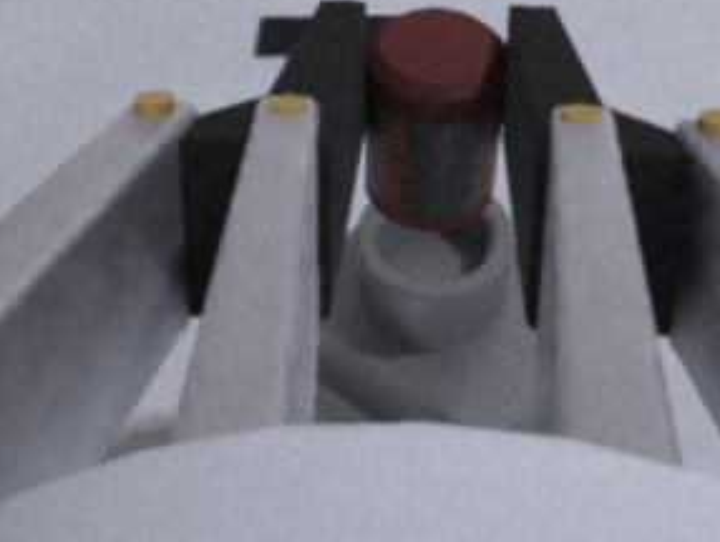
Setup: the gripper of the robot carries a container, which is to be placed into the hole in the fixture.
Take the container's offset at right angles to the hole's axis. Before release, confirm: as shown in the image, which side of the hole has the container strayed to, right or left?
Left
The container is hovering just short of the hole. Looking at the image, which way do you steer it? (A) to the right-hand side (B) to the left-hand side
A
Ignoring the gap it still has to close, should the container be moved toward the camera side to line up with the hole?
No
